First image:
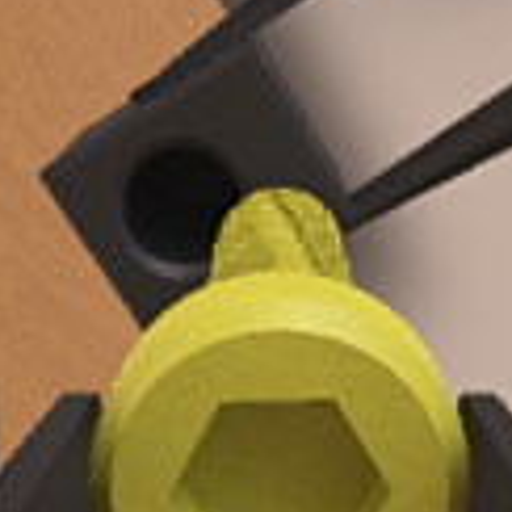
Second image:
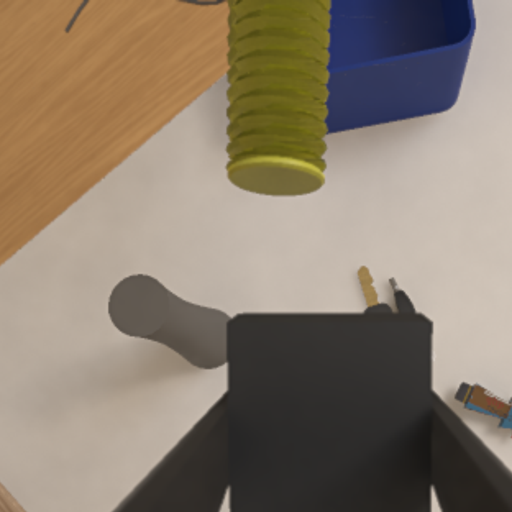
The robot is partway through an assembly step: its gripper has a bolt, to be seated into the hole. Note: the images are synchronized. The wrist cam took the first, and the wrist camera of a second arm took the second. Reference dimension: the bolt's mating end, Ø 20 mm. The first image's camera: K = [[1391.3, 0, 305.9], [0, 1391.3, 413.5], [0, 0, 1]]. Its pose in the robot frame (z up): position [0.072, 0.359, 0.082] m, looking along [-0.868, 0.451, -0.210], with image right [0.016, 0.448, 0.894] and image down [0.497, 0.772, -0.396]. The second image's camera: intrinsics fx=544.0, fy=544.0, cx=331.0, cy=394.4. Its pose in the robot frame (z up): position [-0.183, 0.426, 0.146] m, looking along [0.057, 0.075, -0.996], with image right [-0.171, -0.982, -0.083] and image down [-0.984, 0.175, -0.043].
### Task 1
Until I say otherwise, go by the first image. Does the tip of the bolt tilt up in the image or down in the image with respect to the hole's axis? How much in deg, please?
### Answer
Down, 1°

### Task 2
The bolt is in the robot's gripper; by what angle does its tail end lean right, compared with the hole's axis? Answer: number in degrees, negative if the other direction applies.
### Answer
-1

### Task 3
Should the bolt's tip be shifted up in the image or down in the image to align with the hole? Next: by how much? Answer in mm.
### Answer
Up, 2 mm

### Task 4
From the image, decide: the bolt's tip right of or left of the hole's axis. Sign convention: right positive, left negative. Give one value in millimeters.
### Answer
17
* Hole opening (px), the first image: (182, 208)
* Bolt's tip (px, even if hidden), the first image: (280, 248)
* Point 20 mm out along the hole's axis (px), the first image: (176, 229)
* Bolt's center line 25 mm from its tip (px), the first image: (280, 277)
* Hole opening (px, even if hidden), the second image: (330, 321)
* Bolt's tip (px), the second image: (276, 182)
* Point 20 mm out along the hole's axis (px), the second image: (329, 231)
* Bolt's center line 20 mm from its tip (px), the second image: (278, 77)
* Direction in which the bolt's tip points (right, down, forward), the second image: [-0.03, 1.00, 0.07]
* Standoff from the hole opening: 26 mm
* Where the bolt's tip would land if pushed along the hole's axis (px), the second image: (277, 317)
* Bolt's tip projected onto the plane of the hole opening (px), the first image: (277, 219)
